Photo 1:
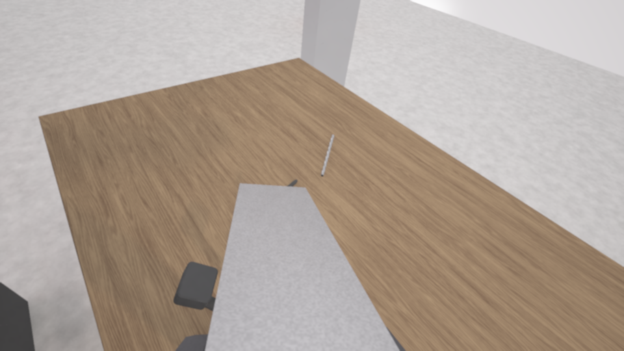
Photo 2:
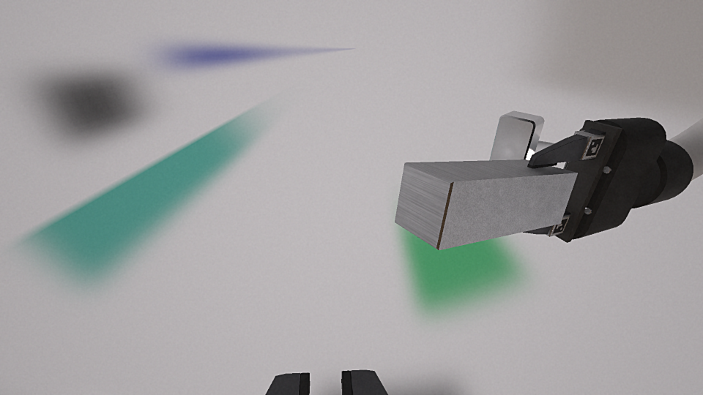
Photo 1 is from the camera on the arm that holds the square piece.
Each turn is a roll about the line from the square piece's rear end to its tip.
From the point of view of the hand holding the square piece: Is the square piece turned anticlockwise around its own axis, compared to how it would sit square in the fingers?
no
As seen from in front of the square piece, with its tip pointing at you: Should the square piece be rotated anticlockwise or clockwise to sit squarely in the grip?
clockwise
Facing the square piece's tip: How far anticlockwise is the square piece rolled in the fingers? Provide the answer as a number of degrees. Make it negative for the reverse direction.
6
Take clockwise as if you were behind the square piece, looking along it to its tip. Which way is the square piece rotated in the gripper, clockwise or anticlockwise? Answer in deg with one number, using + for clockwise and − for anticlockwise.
6
